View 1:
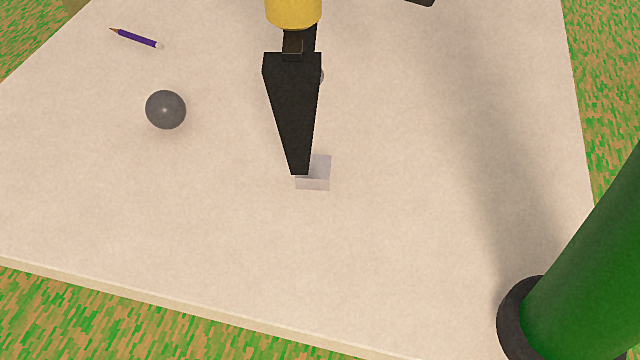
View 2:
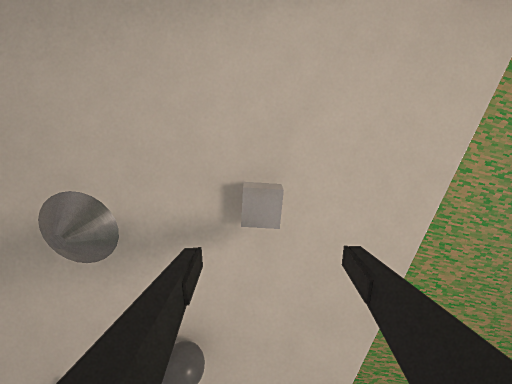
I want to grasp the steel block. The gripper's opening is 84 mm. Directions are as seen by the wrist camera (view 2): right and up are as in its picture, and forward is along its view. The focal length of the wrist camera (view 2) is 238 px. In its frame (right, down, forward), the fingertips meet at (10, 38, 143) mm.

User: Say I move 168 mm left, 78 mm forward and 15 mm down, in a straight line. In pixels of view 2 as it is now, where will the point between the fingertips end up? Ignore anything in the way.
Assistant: (84, 249)

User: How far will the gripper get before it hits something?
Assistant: About 127 mm
